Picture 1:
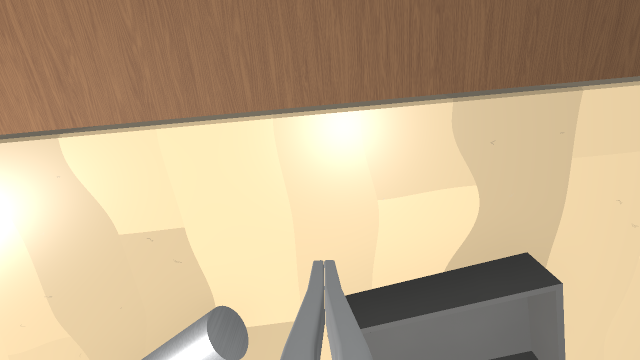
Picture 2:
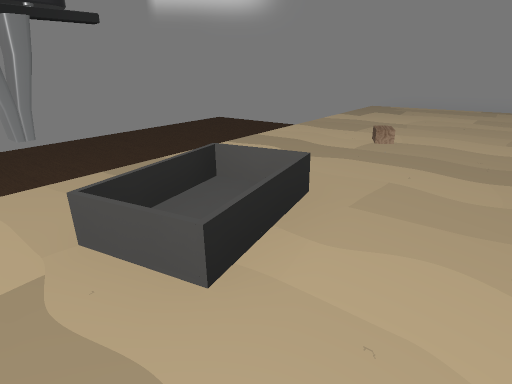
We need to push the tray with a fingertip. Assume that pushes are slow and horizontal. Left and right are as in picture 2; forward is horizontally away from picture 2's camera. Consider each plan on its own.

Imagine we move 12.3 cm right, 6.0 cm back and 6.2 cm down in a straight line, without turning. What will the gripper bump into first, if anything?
The tray

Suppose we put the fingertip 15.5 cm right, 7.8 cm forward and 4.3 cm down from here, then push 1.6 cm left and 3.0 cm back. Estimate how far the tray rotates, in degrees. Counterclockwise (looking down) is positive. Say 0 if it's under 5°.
0

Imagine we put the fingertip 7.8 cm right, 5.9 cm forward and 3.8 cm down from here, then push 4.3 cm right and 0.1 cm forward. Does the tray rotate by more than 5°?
Yes.

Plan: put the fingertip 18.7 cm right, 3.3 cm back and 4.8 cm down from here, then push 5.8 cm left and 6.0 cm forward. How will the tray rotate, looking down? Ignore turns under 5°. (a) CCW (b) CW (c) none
a

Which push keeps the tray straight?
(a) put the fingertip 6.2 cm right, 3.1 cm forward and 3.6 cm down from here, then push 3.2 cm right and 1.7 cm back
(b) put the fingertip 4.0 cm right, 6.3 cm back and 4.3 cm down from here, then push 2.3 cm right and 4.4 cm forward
(a)
